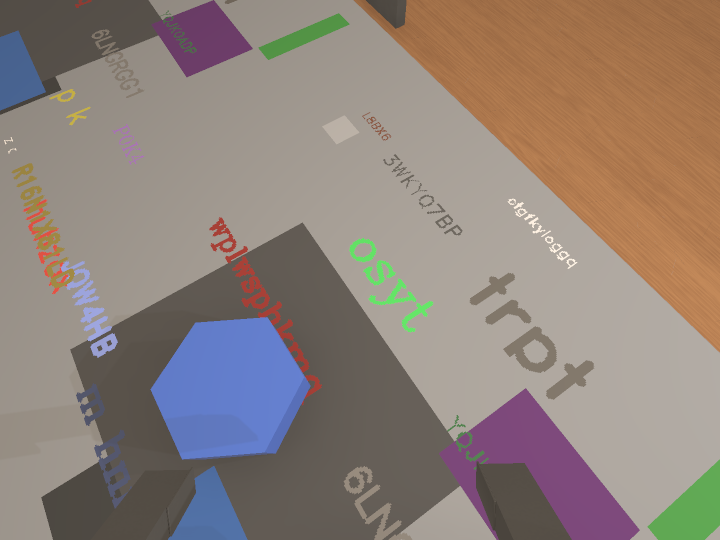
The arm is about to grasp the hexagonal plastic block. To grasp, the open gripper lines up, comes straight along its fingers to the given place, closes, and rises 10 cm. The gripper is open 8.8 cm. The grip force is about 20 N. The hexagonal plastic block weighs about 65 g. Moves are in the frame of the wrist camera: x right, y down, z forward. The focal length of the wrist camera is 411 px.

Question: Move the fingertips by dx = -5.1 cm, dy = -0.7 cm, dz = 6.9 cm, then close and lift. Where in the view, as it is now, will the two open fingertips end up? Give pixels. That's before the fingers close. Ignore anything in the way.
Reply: [146, 391] and [328, 387]

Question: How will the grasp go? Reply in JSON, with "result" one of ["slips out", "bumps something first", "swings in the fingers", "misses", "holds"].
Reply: {"result": "holds"}
